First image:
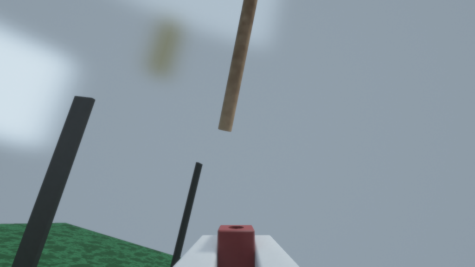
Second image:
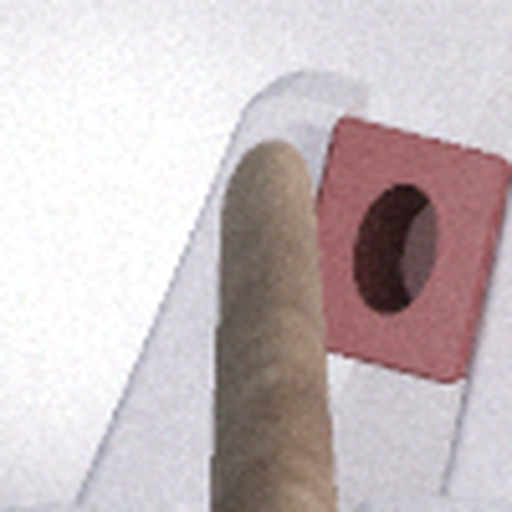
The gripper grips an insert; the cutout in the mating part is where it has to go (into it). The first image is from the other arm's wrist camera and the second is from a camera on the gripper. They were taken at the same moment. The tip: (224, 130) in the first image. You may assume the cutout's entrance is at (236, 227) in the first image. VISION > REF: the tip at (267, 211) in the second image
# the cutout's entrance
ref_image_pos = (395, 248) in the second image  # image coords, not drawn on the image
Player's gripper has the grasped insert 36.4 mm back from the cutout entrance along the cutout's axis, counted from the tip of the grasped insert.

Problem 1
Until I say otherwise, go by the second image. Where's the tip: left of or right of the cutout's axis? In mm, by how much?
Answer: Left, 4.2 mm
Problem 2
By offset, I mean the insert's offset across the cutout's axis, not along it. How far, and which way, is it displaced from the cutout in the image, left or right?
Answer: 4.2 mm left
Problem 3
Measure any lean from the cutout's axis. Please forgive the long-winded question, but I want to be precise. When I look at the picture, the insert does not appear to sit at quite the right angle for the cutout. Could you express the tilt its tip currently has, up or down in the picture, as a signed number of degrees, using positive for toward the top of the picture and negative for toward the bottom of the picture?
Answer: +16°
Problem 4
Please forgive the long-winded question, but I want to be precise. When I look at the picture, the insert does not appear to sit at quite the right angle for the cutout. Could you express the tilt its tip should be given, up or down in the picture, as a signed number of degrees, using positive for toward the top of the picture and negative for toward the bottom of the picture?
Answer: -16°
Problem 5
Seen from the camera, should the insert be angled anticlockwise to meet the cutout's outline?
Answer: No
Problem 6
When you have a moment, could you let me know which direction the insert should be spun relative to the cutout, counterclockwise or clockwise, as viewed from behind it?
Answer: Clockwise
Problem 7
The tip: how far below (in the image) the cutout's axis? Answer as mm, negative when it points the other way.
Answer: -1.8
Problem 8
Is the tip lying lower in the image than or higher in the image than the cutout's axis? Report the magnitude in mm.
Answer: Higher, 1.8 mm
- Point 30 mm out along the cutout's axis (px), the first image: (236, 146)
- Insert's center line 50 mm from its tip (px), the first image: (249, 4)
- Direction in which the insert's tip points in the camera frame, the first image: [-0.20, 0.98, 0.04]
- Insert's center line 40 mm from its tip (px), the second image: (271, 447)
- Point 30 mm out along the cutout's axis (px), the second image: (351, 244)
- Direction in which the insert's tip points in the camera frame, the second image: [-0.02, -0.03, 1.00]
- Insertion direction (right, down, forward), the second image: [0.12, 0.25, 0.96]
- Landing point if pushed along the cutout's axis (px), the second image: (335, 222)
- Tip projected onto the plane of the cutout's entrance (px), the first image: (223, 227)
